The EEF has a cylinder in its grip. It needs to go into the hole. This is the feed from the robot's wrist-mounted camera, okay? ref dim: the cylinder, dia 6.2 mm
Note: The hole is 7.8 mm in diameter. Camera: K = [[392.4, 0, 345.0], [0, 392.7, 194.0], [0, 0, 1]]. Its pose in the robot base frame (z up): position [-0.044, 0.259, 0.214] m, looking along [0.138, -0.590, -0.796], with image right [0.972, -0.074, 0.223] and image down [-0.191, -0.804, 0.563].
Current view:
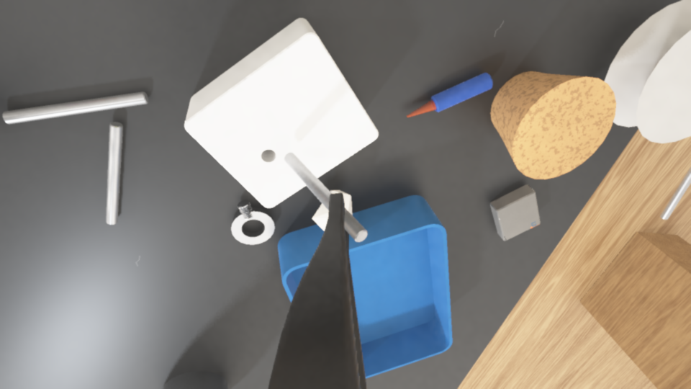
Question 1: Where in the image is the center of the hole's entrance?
(268, 156)
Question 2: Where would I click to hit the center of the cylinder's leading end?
(289, 157)
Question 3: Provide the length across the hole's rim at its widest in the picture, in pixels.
15 px
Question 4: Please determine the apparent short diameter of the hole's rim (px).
13 px
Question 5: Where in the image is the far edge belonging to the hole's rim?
(269, 162)
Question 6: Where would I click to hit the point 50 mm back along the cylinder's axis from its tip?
(341, 214)
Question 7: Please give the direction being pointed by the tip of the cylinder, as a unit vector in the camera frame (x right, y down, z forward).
[-0.54, -0.55, 0.64]
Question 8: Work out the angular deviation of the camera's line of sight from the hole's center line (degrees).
29.1 degrees
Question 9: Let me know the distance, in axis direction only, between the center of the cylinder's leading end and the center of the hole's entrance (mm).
5.9 mm
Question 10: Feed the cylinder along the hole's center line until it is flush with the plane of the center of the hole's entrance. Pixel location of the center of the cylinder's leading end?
(287, 151)
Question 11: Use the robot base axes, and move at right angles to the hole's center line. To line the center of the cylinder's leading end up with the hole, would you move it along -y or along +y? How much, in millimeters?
-y, 0.5 mm
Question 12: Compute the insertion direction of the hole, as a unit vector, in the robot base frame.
[0.00, 0.00, -1.00]
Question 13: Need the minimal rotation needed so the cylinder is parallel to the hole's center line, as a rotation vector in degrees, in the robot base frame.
[-6, -19, 0]
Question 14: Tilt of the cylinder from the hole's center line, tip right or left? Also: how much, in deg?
Left, 19.3 degrees
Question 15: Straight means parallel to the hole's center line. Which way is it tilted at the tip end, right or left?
left
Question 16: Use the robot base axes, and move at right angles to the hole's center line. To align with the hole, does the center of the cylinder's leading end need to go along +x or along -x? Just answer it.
-x
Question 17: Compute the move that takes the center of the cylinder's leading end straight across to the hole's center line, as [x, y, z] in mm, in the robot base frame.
[-10.2, -0.5, 0.0]
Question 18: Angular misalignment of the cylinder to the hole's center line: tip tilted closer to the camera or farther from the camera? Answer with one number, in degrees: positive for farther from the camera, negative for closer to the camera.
-5.8
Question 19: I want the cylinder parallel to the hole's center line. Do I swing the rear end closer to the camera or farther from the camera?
Closer
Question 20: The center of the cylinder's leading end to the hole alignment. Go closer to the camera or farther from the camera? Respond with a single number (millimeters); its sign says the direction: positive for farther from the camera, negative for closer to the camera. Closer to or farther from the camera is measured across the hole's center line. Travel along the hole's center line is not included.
0.7
